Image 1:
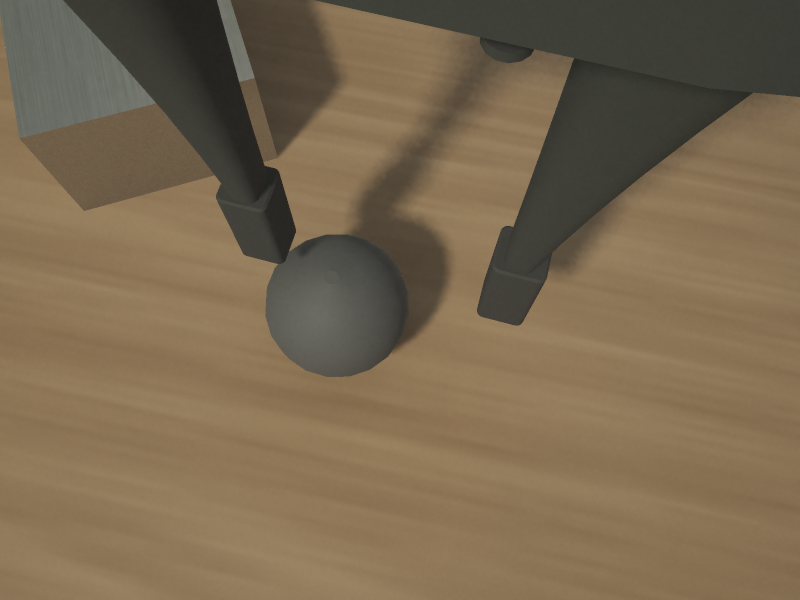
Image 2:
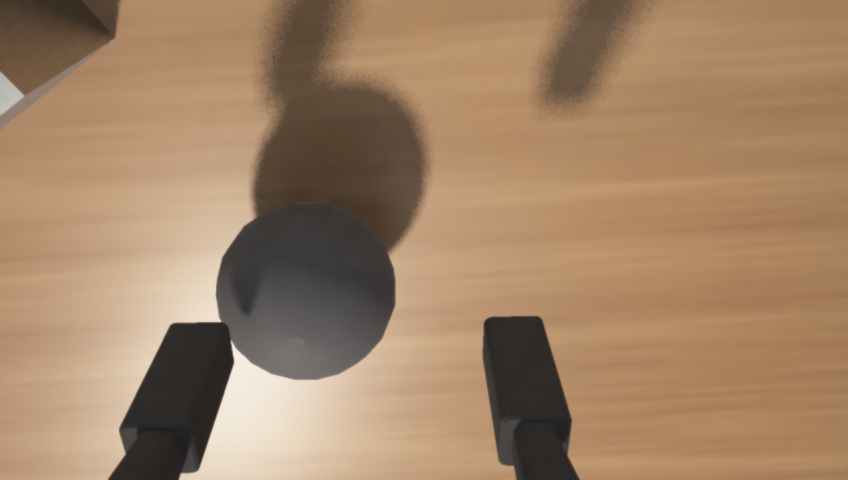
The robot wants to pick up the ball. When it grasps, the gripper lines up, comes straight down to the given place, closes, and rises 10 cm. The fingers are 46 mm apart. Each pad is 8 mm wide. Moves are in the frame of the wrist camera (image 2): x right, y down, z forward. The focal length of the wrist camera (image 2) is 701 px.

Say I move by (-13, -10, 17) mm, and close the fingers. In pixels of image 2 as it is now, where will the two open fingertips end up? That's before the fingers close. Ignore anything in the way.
(192, 284) and (414, 280)

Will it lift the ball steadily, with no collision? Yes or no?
Yes

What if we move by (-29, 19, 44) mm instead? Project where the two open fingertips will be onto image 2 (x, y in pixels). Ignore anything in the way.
(162, 393) and (349, 389)

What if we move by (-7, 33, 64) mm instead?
(269, 430) and (436, 426)

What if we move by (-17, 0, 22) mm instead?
(182, 328) and (395, 324)

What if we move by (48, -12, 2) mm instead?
(491, 278) and (735, 273)

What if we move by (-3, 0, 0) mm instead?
(215, 343) and (466, 338)
